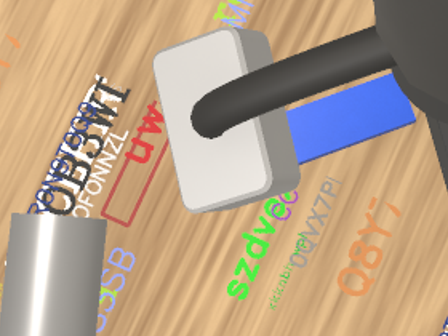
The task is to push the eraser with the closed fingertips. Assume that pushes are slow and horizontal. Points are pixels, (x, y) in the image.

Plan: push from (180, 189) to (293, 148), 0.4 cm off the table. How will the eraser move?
It slides along with almost no turn.
